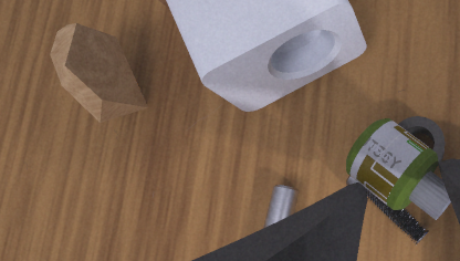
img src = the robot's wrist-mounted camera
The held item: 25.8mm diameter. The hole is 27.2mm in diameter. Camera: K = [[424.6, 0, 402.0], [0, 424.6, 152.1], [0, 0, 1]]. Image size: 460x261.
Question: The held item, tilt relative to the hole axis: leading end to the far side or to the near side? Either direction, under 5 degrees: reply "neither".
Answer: neither

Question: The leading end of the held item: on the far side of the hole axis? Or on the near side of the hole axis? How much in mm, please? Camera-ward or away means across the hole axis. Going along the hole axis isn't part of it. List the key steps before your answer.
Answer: Leading end at (365, 143), hole at (305, 56)
Gap along the axis ≈ 43.7 mm
Pushed straight in, it lands at (316, 49)
Its miss has a component of 1.4 px to the near side
Scale that way ≈ 1.31 px/mm
Offset = 1.4 / 1.31 = 1.1 mm
=> Near side, 1.1 mm

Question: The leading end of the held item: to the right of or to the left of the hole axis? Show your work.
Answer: Leading end at (365, 143), hole at (305, 56)
Gap along the axis ≈ 43.7 mm
Pushed straight in, it lands at (316, 49)
Its miss has a component of 12.7 px right
Scale that way ≈ 2.53 px/mm
Offset = 12.7 / 2.53 = 5.0 mm
=> Right

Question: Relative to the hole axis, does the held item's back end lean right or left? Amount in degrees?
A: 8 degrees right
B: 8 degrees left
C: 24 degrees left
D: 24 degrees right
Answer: D
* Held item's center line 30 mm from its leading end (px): (429, 192)
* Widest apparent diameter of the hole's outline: 68 px
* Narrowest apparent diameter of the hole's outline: 35 px
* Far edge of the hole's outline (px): (313, 70)
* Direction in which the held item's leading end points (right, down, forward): [-0.78, -0.59, 0.22]
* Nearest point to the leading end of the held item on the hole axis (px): (353, 150)
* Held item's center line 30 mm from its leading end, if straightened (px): (402, 215)
